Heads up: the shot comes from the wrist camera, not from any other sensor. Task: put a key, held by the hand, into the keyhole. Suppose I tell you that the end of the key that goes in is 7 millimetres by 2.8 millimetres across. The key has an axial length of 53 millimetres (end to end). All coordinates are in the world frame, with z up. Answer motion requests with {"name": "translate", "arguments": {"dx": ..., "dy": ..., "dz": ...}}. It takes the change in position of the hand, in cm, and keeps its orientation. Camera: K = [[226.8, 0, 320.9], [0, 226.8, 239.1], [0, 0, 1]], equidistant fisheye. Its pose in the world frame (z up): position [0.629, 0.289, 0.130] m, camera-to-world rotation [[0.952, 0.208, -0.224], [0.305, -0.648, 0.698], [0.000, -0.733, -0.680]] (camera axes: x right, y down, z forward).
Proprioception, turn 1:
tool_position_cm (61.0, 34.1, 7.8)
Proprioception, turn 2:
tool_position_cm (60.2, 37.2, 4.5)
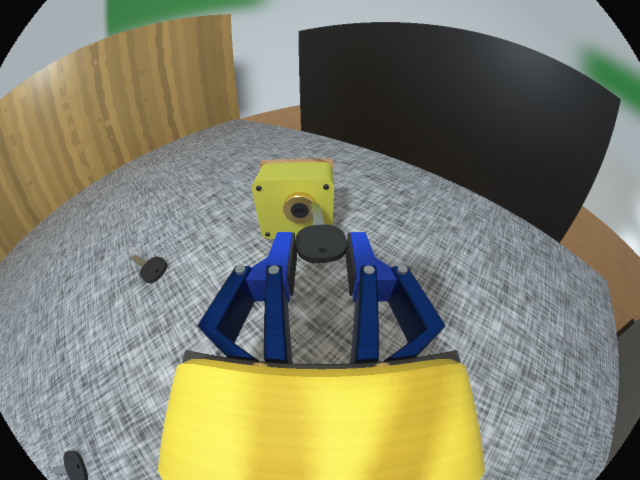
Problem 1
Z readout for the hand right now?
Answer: 4.5

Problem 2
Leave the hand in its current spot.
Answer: {"name": "translate", "arguments": {"dx": 0.0, "dy": 0.0, "dz": 0.0}}

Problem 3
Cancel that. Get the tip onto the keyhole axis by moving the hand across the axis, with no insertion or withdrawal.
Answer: {"name": "translate", "arguments": {"dx": -1.0, "dy": -0.3, "dz": -0.7}}
